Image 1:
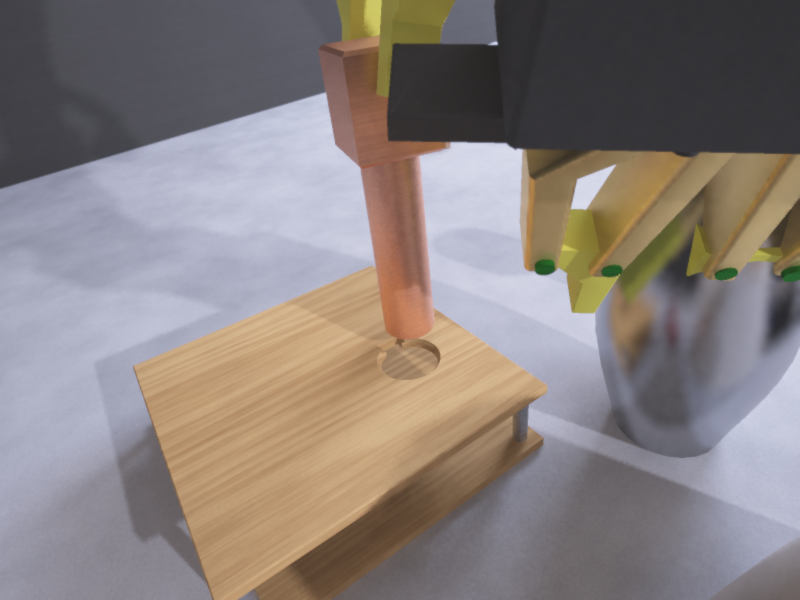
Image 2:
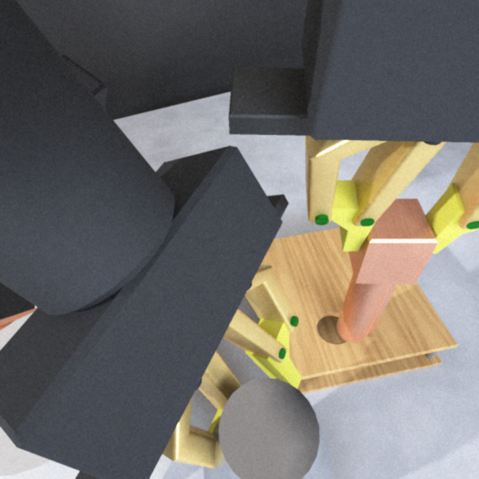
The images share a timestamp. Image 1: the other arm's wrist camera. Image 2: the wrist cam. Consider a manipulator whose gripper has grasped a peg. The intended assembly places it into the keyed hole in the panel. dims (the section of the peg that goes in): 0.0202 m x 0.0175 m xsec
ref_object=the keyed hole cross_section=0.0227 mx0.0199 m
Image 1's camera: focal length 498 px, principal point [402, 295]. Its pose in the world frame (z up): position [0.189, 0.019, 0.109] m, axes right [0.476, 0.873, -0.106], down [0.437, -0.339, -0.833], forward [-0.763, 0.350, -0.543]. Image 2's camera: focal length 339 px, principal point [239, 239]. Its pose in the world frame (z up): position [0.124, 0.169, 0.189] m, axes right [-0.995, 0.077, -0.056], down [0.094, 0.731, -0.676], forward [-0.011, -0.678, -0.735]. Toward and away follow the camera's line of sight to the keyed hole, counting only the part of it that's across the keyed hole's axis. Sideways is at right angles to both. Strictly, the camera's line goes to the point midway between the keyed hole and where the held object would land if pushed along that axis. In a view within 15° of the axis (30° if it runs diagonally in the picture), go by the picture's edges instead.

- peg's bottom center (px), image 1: [409, 325]
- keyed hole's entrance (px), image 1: [408, 358]
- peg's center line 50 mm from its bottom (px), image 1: [393, 190]
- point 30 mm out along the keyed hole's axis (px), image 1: [399, 283]
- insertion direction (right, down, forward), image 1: [0.11, 0.83, 0.54]
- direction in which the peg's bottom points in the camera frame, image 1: [0.11, 0.83, 0.54]
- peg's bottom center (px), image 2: [351, 329]
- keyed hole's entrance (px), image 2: [333, 327]
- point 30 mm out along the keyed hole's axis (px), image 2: [342, 300]
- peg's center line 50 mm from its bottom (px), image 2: [371, 278]
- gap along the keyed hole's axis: 7 mm
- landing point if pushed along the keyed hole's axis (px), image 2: [349, 334]
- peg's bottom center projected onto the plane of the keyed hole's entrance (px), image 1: [411, 340]

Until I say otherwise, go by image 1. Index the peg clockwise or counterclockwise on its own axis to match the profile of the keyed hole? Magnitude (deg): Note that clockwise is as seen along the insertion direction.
counterclockwise, 13.2 degrees

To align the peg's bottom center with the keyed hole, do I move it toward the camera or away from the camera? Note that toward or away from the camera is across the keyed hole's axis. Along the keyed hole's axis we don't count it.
toward

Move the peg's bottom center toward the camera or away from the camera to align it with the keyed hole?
toward

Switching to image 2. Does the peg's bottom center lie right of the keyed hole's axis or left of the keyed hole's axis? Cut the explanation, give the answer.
right

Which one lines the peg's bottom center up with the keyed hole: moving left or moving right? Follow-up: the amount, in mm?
left, 10 mm

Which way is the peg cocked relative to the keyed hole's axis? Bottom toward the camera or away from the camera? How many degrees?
0.0 degrees
